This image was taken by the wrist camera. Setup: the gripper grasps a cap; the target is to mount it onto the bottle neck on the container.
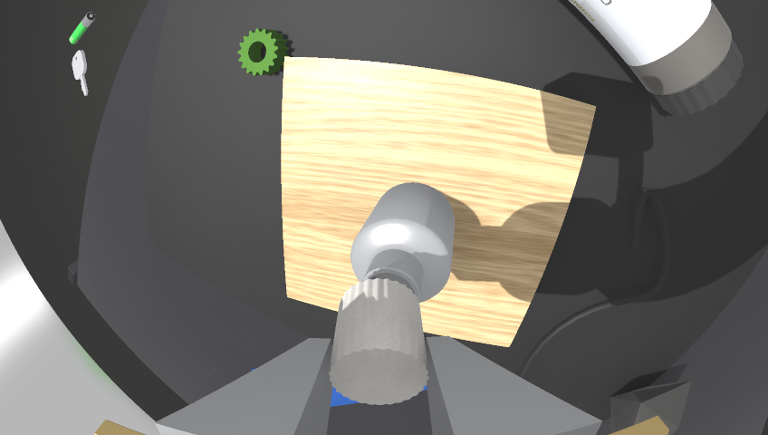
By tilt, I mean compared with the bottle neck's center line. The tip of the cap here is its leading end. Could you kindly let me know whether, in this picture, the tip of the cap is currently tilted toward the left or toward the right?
The tip is tilted toward the left.
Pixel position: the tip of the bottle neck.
[389, 293]
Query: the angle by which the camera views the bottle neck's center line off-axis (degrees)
40
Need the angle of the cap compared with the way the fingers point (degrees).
12
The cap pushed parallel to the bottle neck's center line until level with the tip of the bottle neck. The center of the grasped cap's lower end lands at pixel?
[386, 292]
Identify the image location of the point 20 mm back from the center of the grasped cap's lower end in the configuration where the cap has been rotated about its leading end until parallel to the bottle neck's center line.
[364, 350]
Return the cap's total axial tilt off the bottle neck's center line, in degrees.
13
